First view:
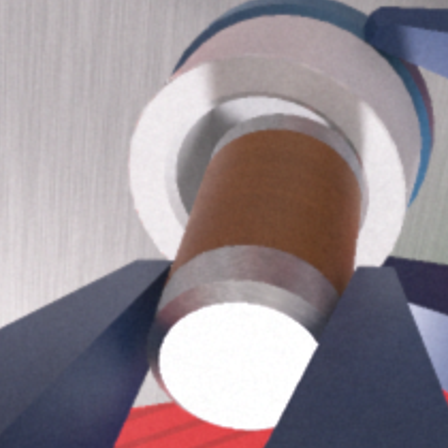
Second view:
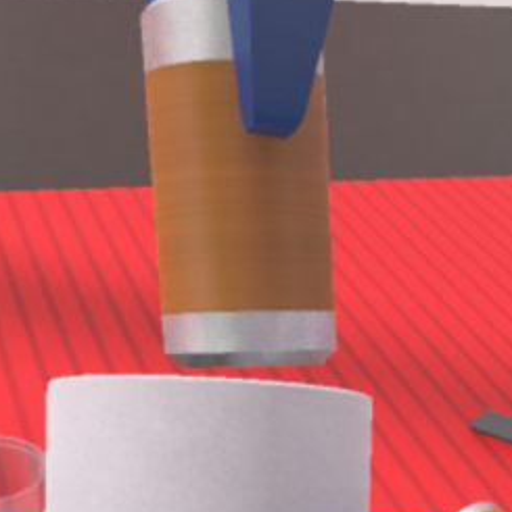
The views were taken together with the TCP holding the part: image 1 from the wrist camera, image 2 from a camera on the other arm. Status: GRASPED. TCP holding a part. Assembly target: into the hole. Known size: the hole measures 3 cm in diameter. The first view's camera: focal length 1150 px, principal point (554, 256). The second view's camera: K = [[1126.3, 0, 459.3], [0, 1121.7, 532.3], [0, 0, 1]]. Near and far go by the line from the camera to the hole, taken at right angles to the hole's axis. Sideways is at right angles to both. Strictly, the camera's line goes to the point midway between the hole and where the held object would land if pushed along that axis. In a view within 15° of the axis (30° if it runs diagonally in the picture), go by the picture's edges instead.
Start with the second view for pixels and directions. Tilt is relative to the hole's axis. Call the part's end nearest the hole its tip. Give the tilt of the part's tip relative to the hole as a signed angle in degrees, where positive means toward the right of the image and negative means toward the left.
+5°

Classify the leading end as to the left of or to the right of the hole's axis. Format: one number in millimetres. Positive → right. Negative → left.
5.1

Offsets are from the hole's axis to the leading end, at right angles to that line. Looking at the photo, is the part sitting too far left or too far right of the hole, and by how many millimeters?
Too far right, 5.1 mm

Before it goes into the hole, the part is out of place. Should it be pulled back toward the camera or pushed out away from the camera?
Pushed out

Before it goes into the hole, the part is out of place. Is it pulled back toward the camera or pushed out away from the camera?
Pulled back

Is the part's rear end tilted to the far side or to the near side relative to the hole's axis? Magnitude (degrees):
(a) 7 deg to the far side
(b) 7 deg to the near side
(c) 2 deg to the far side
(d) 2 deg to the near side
b

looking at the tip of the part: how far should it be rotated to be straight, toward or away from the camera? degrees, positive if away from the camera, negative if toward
-7°
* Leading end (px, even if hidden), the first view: (288, 175)
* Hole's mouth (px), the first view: (267, 188)
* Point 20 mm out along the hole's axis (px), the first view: (234, 244)
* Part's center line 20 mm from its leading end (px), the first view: (271, 245)
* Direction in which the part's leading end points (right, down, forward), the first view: [-0.08, -0.55, 0.83]
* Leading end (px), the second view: (252, 365)
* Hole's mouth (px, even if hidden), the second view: (214, 391)
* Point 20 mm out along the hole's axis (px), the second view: (218, 249)
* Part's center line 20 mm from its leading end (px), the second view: (244, 218)
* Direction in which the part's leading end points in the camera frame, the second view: [0.03, 0.99, 0.17]
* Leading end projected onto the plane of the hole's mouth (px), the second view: (251, 391)
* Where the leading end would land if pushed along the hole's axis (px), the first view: (293, 166)

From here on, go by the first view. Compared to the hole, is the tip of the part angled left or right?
Left.

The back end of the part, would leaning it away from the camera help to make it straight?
No

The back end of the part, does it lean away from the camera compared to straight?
Yes
